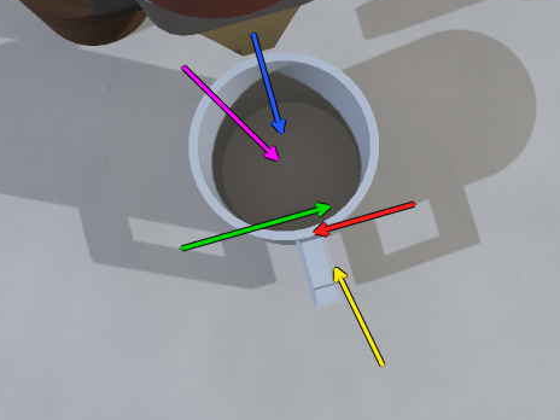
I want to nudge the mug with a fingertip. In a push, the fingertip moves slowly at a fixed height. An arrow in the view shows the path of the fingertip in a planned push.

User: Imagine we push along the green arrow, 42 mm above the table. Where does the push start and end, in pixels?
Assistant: From (182, 248) to (327, 207)

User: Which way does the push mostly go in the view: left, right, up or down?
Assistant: right

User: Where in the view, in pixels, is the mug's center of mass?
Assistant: (291, 173)

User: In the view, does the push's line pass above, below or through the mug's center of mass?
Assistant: Below it

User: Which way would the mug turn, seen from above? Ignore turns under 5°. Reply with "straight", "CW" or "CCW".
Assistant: CCW
